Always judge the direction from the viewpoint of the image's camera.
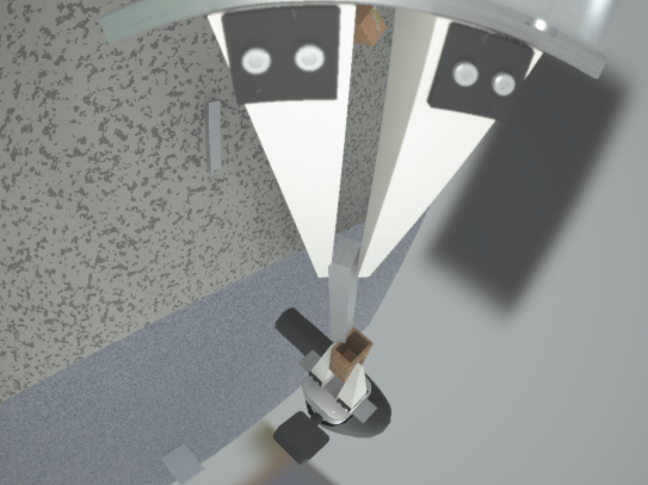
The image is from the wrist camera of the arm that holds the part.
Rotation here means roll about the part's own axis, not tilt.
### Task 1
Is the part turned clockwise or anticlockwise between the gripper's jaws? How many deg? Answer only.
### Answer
clockwise, 24 deg
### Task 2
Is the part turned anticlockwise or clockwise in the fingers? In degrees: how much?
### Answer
clockwise, 24 deg
